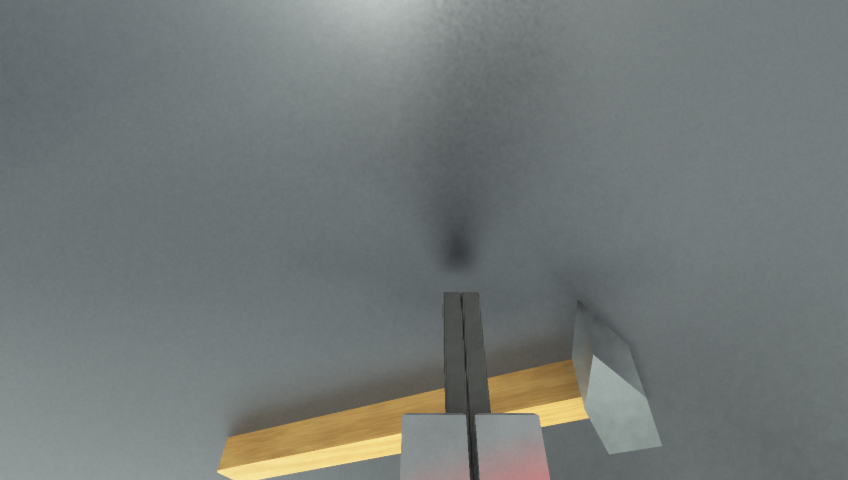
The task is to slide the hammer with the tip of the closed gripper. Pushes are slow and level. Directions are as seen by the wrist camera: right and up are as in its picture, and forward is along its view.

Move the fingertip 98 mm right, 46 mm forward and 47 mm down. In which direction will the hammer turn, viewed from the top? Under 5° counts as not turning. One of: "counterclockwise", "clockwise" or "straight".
clockwise
